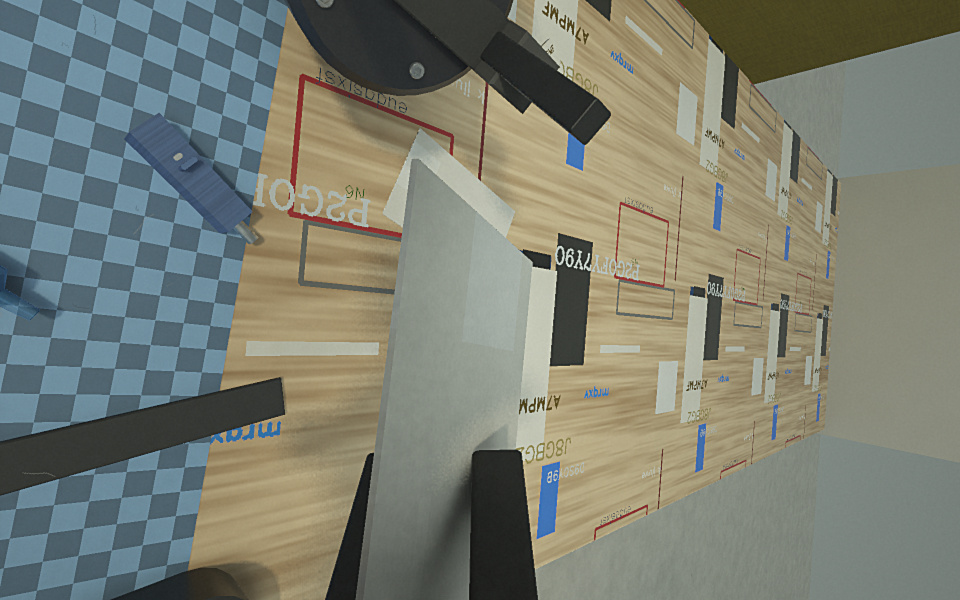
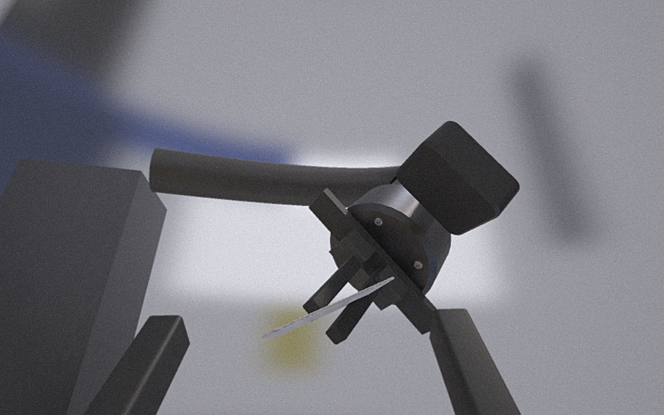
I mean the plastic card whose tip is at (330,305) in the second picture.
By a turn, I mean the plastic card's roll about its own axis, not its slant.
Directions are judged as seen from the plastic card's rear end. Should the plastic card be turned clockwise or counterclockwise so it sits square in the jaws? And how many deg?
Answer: 20 deg clockwise

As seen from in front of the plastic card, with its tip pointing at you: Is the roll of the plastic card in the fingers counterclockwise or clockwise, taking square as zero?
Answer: clockwise

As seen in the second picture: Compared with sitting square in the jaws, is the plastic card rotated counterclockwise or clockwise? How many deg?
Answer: 20 deg clockwise

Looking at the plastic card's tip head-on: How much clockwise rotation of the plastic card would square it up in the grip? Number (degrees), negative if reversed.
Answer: -20
